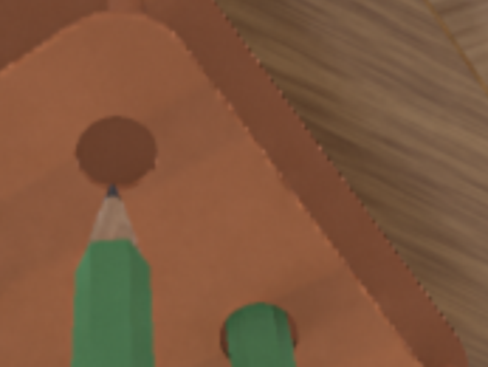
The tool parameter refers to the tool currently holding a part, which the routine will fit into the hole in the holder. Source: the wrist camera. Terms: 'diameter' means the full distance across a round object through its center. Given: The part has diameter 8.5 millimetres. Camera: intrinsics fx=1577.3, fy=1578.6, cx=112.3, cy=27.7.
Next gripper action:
It's lined up and straight, so slide it straight in.
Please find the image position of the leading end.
[112, 187]
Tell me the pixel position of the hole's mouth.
[116, 153]
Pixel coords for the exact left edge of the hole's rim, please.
[75, 154]
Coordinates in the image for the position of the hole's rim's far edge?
[116, 190]
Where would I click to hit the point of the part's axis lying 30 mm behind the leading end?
[112, 318]
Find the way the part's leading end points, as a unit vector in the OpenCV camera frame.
[0.00, -0.37, 0.93]
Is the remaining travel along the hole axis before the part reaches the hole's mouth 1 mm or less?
no
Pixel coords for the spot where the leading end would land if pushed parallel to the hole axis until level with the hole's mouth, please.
[112, 156]
